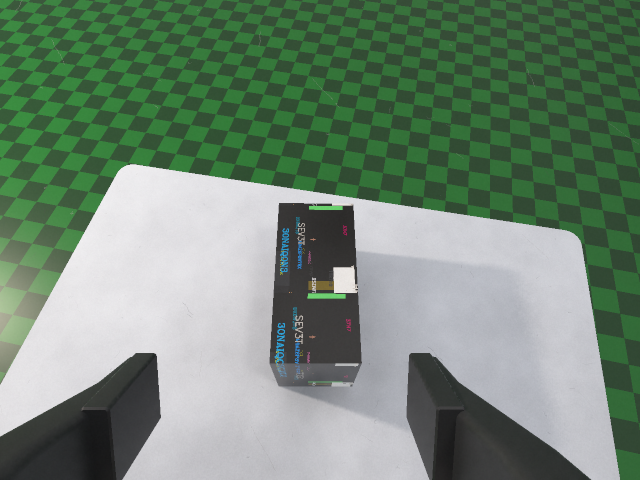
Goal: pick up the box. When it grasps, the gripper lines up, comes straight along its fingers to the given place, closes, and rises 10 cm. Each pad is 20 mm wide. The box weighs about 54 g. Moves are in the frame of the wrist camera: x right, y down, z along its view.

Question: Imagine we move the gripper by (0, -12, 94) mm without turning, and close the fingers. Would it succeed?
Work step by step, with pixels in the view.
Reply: Open fingertips: (226, 302) and (371, 303)
Their height above the table: 35 mm
Way in: clear.
The fingers overlap it by 34 mm from their tips.
Width at the pads: 42 mm
Once gripped, the pads press on it head-on.
Weight: about 54 g
Center of mass: (315, 295)
The pads can hold that.
Answer: Yes.
